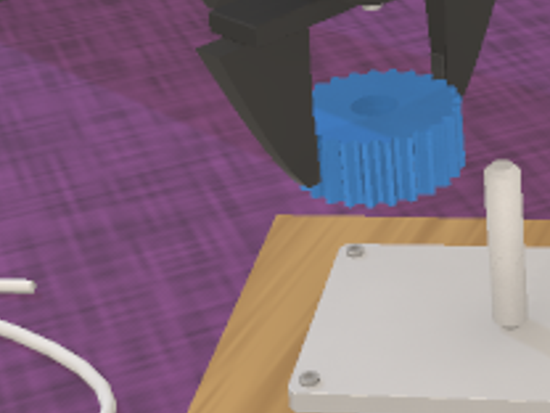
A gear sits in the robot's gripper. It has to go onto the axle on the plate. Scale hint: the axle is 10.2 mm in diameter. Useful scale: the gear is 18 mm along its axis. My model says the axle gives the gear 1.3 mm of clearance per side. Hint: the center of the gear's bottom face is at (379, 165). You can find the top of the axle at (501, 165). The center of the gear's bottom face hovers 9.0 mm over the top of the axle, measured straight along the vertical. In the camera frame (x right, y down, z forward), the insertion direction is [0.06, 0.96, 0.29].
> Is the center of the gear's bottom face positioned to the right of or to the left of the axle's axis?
left

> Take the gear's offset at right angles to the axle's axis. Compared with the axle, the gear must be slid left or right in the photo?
Right

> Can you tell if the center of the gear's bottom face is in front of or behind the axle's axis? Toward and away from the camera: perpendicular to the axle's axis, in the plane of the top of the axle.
in front

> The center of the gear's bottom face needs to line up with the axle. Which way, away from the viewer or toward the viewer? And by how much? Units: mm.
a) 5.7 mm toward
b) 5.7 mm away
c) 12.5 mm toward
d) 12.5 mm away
d
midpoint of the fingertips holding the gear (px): (380, 148)
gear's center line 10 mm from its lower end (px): (376, 132)
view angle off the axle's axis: 62 deg
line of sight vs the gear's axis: 63 deg
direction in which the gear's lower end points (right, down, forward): [0.07, 0.96, 0.27]
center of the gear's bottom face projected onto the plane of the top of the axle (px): (381, 195)
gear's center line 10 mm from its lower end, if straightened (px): (377, 132)
